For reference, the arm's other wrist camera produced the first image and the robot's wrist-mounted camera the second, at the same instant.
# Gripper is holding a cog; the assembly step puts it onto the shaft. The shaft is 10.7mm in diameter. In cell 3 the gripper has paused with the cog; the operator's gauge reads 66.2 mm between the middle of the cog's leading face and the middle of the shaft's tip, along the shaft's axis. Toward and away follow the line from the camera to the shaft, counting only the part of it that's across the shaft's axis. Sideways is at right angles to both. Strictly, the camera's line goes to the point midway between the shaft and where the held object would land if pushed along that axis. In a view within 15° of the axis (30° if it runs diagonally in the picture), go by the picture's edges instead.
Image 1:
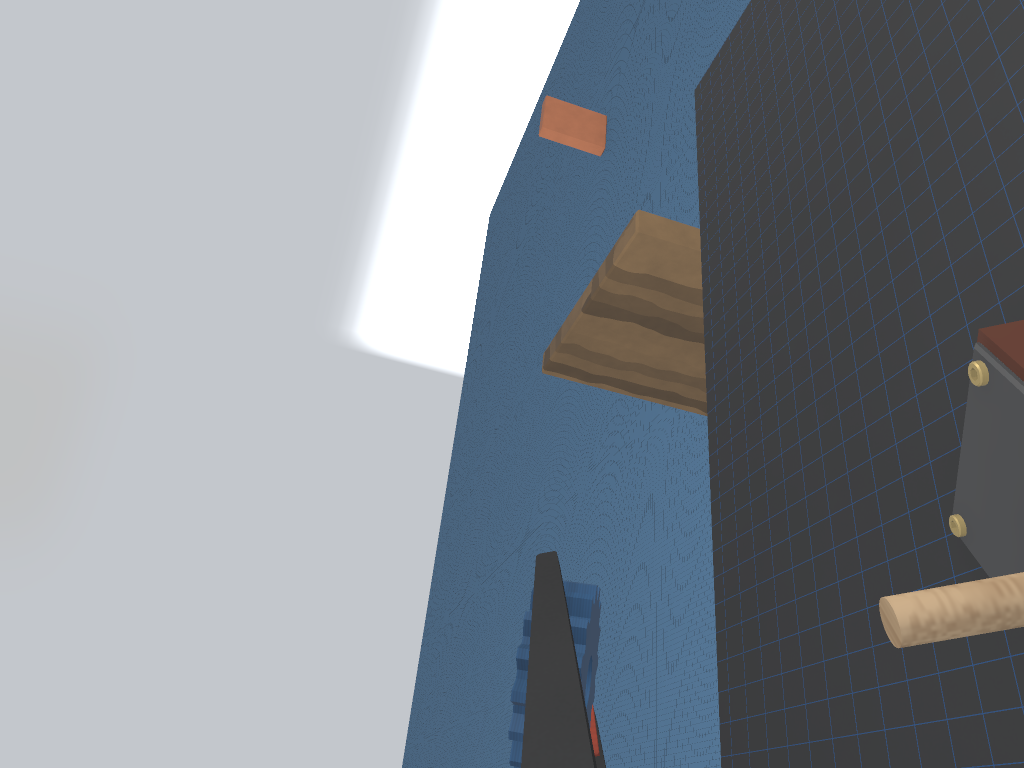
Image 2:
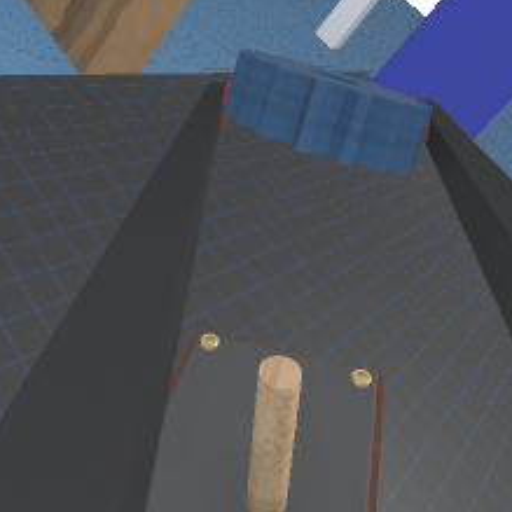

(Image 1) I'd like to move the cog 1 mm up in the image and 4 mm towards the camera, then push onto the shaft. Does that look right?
No. That move goes the wrong way. Swing the cog's rear end 18° down in the image, pivoting on its leading end. Move the cog 1 mm up in the image and 4 mm away from the camera. Then push it straight on.
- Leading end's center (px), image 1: x=588, y=681
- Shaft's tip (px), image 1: x=890, y=622
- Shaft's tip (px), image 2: x=280, y=371
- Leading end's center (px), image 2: x=316, y=136
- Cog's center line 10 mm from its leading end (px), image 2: x=330, y=90
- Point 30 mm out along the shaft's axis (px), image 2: x=291, y=269
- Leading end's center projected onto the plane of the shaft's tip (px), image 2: x=288, y=385
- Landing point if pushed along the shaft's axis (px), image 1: x=898, y=627
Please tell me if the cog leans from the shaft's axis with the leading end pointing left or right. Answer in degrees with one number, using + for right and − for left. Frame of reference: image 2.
-10
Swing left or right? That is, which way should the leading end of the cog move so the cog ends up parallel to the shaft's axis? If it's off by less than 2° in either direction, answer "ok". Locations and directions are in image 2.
Right
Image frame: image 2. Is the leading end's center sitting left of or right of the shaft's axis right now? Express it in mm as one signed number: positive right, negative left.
2
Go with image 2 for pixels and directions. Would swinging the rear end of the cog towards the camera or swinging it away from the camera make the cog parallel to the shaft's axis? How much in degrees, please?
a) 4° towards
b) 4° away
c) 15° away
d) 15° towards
d
